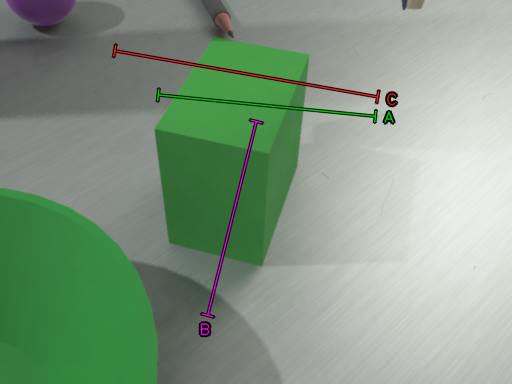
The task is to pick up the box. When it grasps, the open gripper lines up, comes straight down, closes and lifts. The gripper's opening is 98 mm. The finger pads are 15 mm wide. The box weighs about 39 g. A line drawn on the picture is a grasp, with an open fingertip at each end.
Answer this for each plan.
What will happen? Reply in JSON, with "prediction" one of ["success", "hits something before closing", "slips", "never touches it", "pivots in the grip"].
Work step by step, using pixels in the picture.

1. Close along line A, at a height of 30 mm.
Open fingertips: (158, 94) and (375, 116)
Way in: clear.
The fingers overlap it by 32 mm from their tips.
Width at the pads: 40 mm
Once gripped, the pads press on it about 5° from head-on.
Weight: about 39 g
Center of mass: (237, 150), 30 mm horizontally from the middle of where it's gripped
The pads can hold that.
Answer: {"prediction": "success"}
